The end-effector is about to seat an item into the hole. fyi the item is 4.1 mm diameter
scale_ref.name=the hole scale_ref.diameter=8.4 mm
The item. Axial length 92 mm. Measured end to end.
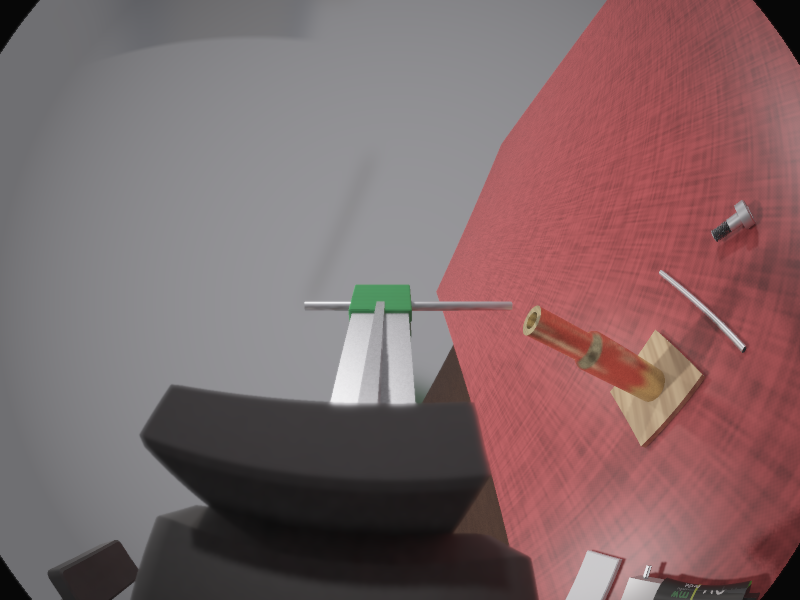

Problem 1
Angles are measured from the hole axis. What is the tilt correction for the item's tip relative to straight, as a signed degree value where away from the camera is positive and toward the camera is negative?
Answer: -4.7°

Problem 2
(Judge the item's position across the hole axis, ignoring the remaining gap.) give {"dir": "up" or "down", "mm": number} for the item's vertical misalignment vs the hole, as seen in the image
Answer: {"dir": "up", "mm": 1.6}

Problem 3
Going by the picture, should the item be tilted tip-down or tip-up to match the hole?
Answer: tip-down

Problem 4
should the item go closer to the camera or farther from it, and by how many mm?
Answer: closer to the camera, 5.3 mm

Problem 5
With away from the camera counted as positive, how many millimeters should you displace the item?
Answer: -5.3 mm
